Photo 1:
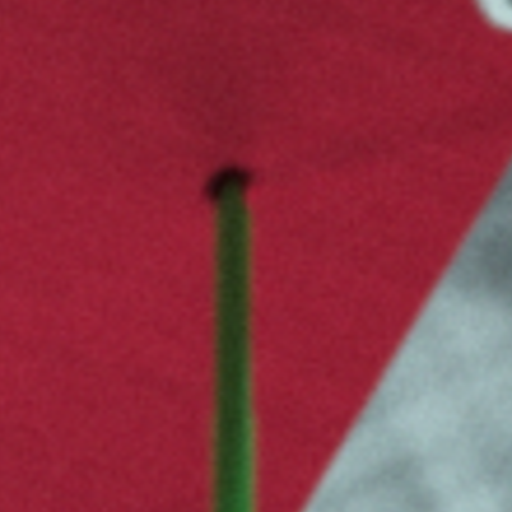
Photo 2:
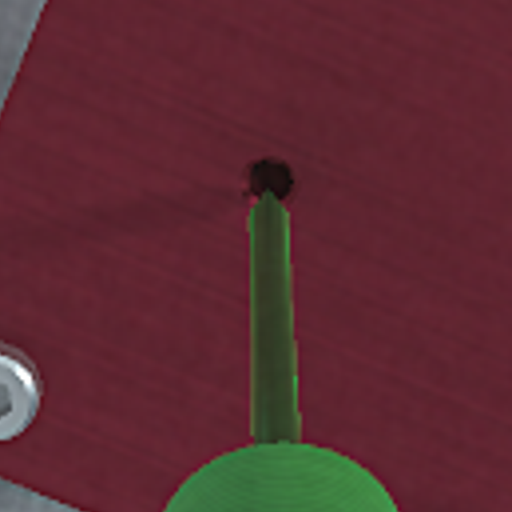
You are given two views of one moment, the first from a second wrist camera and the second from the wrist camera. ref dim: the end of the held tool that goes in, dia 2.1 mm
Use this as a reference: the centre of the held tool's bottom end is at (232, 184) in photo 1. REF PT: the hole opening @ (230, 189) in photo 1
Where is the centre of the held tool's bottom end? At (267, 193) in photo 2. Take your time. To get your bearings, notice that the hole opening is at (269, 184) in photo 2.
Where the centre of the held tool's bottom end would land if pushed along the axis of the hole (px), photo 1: (232, 182)

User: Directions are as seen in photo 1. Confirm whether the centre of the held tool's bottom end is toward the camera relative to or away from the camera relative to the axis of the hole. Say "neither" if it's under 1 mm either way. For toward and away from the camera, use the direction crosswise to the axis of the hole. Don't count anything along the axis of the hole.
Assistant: neither

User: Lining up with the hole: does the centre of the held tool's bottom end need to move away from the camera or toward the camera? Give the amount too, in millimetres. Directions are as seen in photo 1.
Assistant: Away, 0.4 mm
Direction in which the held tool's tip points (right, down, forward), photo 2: [-0.04, -0.36, 0.93]

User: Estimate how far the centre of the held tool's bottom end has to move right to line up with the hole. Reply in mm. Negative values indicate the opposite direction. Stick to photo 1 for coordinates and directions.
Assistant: -0.2

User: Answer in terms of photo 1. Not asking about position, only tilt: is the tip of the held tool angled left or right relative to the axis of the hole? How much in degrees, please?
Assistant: Right, 7°

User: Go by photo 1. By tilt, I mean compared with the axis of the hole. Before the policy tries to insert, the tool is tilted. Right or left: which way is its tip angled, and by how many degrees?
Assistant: Right, 7 degrees

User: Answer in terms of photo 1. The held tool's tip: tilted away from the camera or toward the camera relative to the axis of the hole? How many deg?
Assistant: Away, 2°

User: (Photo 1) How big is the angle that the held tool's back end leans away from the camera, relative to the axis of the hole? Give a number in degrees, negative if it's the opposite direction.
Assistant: -2
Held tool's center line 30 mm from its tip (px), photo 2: (278, 479)
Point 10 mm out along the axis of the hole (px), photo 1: (251, 294)
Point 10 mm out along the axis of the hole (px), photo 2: (249, 262)
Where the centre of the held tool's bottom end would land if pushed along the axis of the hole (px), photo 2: (267, 192)
